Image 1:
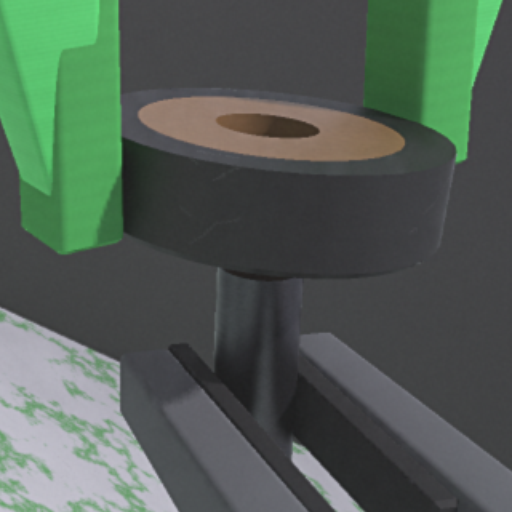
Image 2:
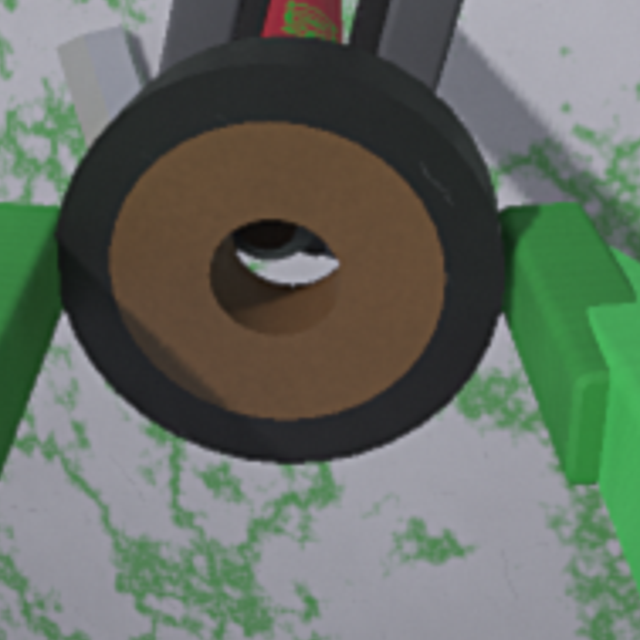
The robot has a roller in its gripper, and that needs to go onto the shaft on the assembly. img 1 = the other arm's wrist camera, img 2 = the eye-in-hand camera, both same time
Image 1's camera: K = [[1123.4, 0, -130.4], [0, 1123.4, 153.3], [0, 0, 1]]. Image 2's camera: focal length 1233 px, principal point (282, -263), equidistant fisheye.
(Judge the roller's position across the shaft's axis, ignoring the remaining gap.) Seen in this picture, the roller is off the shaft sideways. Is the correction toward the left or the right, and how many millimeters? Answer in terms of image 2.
Toward the left, 1.9 mm
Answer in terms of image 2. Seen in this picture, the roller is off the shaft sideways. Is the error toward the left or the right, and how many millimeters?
Toward the right, 1.9 mm
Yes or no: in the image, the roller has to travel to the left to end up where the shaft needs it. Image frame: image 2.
Yes
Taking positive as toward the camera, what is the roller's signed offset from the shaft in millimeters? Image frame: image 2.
+1.4 mm
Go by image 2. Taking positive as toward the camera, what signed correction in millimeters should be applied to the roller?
-1.4 mm
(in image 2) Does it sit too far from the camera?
No.
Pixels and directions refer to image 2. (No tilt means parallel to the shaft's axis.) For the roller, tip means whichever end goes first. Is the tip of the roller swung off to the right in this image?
Yes.
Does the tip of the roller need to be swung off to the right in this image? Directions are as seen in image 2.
No.
